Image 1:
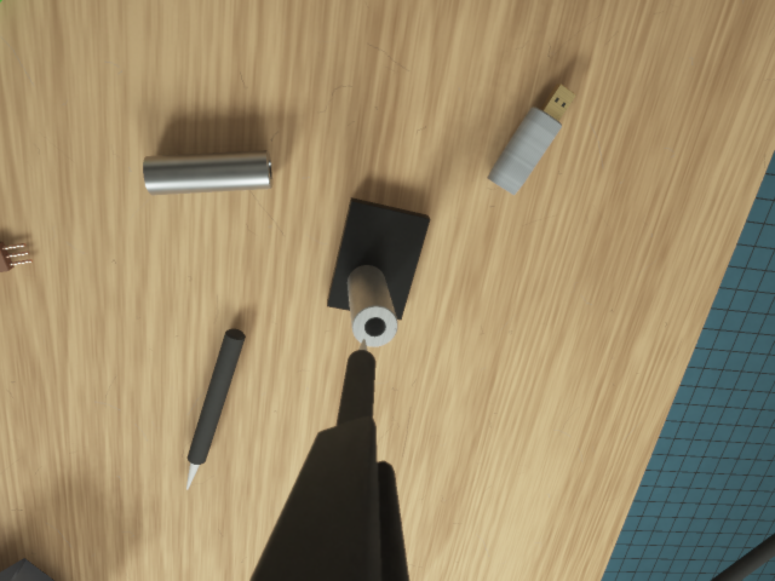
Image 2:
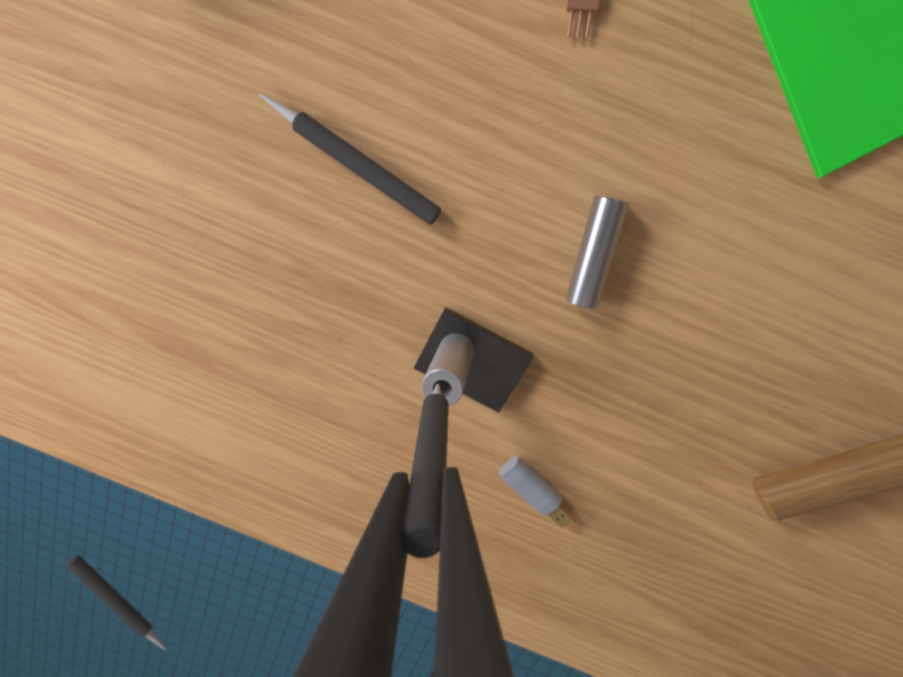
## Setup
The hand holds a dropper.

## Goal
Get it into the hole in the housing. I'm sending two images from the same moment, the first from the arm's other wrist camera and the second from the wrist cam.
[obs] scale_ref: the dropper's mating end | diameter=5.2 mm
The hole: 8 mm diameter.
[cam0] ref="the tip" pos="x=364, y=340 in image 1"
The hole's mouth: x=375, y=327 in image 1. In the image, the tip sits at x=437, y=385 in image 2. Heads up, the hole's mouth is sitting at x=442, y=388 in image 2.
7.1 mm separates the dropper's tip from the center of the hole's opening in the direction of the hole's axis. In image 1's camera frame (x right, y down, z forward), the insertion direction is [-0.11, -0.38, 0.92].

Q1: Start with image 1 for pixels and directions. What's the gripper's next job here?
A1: Tilt the dropper's rear end 5° right and 7° farther from the camera, pivoting on its tip. Move the dropper 0.48 cm right. Then push it straight in.
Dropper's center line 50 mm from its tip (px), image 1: x=356, y=409
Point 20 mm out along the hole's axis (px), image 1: x=380, y=353
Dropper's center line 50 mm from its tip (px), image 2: x=431, y=446
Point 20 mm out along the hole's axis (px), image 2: x=433, y=412
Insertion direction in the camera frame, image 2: [0.14, -0.35, 0.93]
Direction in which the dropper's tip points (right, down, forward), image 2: [0.00, -0.27, 0.96]
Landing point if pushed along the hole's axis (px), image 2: x=440, y=377
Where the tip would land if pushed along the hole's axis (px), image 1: x=362, y=331
